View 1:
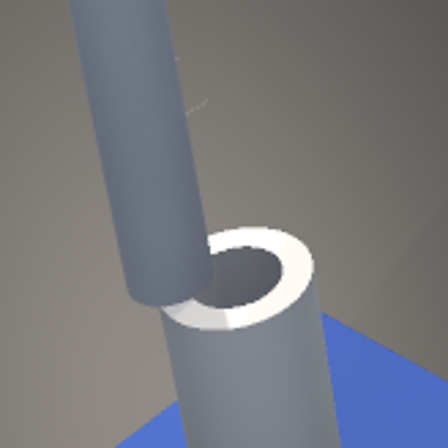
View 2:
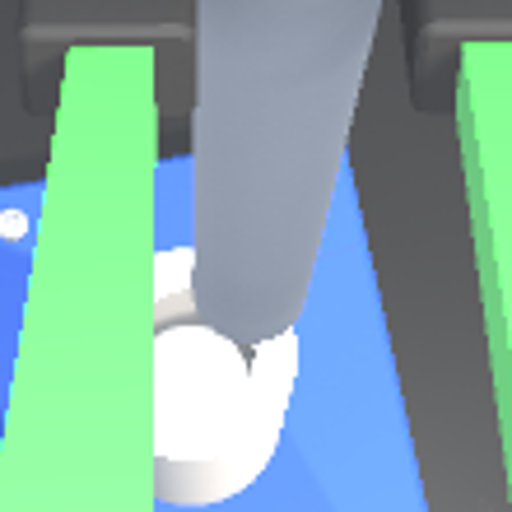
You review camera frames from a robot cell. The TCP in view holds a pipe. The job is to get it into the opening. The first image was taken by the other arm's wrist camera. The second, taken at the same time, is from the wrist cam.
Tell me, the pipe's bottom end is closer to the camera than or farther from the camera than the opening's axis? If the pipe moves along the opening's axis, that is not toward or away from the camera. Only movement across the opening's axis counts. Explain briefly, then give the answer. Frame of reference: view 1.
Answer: Leading end at (170, 278), opening at (235, 276)
Gap along the axis ≈ 0.1 mm
Pushed straight in, it lands at (170, 279)
Its miss has a component of 12.9 px farther from the camera
Scale that way ≈ 4.45 px/mm
Offset = 12.9 / 4.45 = 2.9 mm
Answer: farther
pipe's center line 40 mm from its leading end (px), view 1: (123, 33)
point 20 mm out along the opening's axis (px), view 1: (214, 158)
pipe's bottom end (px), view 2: (249, 286)
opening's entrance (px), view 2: (191, 352)
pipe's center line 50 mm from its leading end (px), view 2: (267, 146)
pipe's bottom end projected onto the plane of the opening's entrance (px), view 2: (249, 287)

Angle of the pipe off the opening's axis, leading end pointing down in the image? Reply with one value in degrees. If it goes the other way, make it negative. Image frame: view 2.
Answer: 0
